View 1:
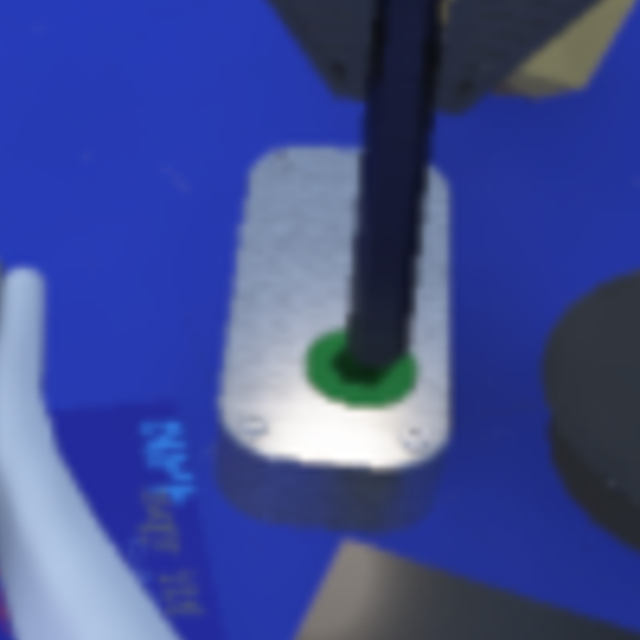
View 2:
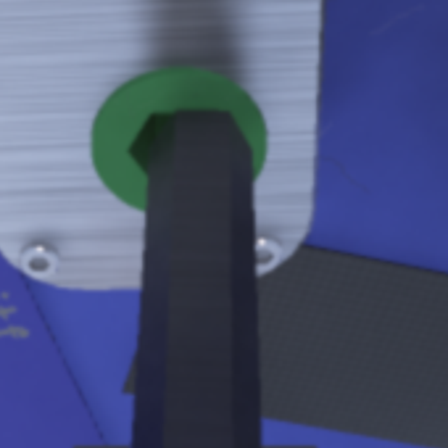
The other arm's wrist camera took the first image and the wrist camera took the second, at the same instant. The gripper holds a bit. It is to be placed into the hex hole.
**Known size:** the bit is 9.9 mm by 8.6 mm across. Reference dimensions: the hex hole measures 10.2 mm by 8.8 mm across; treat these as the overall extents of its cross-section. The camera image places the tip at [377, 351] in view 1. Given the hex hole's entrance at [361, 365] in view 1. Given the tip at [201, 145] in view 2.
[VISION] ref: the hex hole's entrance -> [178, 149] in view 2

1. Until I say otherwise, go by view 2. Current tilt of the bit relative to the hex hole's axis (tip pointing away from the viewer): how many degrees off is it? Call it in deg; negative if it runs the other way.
4.1

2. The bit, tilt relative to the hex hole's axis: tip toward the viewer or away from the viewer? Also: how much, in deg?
4.1° away

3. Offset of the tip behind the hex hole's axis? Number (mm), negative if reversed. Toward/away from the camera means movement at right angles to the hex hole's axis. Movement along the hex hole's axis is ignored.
-2

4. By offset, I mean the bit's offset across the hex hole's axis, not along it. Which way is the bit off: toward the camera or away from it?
Toward the camera, 2 mm.

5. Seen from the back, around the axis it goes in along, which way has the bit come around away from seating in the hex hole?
Clockwise

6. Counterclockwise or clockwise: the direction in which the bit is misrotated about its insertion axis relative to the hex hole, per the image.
clockwise

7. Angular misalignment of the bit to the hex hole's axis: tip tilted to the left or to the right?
Right

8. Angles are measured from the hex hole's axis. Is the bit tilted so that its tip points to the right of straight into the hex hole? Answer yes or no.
yes
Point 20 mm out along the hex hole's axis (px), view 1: [374, 263]
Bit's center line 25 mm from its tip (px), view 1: [390, 213]
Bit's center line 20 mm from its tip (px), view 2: [199, 272]
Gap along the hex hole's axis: 2 mm
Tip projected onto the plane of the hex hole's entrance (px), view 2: [200, 135]
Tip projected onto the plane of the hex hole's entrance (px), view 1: [376, 359]
